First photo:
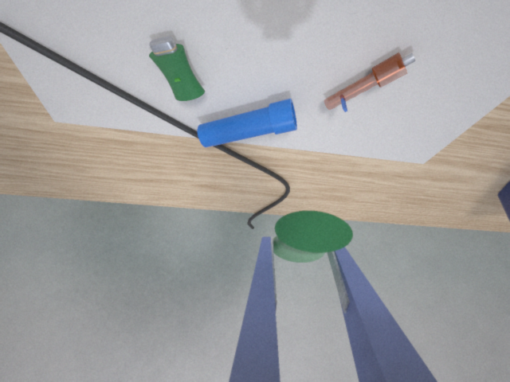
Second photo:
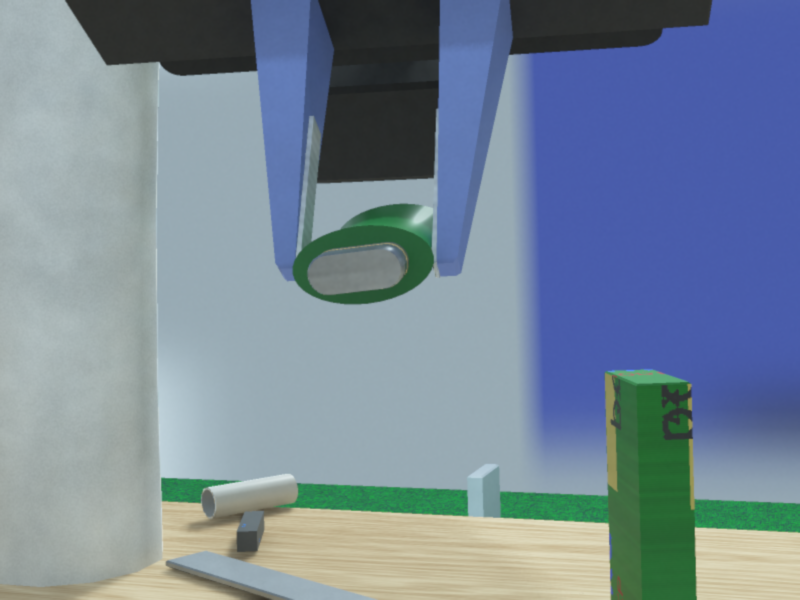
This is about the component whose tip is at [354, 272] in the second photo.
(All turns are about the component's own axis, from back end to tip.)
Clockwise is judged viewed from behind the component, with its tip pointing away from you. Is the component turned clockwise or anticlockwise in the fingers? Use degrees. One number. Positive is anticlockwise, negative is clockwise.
-5.0
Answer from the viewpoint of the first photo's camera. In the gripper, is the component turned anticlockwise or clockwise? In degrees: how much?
clockwise, 5.0 degrees
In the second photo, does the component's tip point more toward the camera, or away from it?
toward
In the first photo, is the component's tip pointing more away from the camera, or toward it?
away
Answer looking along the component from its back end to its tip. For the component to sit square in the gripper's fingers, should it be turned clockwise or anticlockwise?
anticlockwise
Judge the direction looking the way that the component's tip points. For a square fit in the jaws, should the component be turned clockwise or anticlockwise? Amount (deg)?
anticlockwise, 5.0 degrees
